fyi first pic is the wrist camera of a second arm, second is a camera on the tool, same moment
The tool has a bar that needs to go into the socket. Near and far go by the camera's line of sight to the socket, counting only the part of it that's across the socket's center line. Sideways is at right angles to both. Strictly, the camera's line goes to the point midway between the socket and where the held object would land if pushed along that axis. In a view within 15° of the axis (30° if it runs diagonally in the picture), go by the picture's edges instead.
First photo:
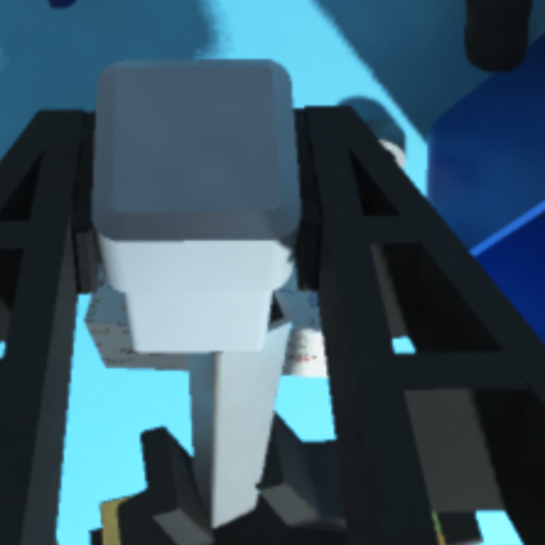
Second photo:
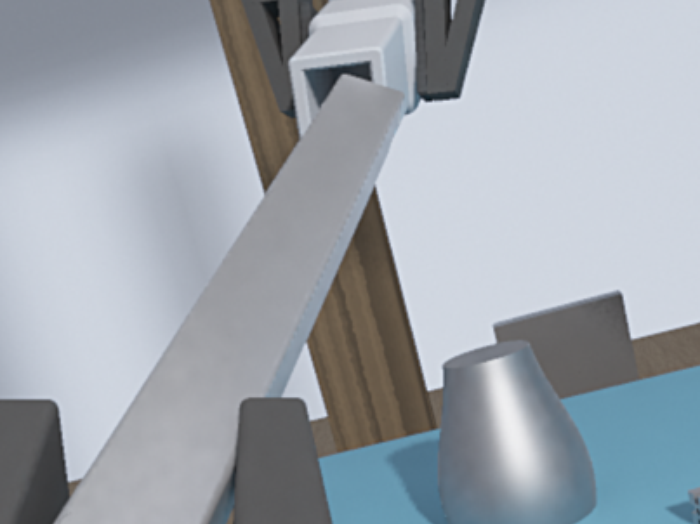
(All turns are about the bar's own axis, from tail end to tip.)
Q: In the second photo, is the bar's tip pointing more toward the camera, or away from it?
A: away
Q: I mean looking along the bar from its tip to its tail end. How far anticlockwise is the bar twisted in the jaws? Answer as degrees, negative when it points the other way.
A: 12.7
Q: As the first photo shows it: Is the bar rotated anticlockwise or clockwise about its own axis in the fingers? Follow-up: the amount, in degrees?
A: anticlockwise, 12.7 degrees
